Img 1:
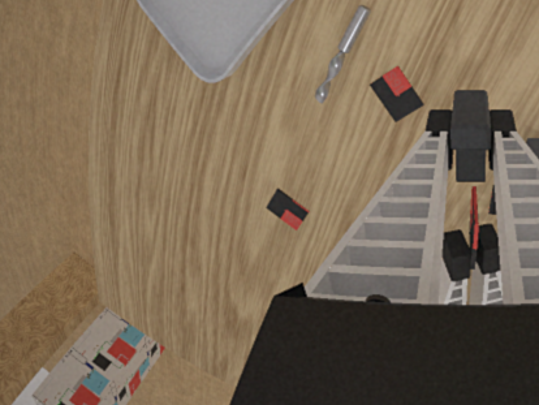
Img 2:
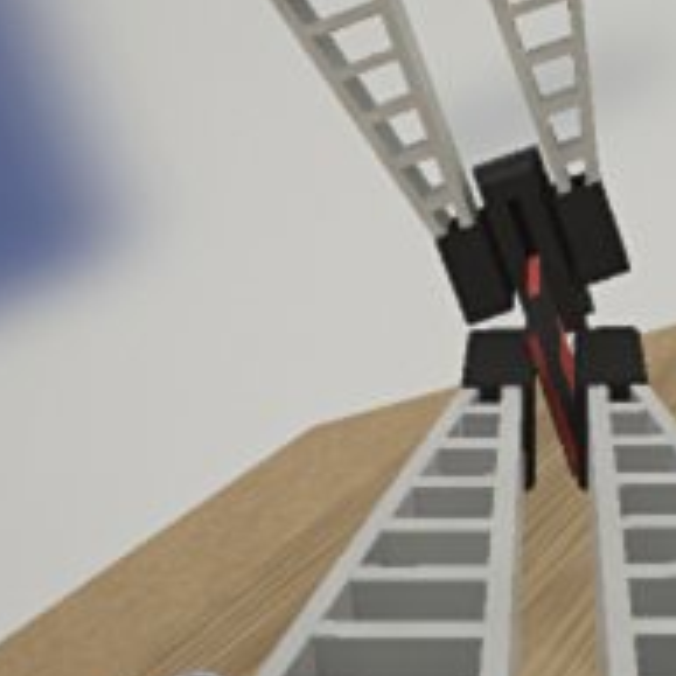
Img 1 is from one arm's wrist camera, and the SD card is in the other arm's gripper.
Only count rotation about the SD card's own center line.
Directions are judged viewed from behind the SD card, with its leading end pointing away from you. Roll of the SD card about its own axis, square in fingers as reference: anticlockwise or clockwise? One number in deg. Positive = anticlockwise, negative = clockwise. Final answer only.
16.1

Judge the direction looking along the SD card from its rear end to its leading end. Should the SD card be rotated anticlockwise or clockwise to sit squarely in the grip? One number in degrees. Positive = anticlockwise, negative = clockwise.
-16.1
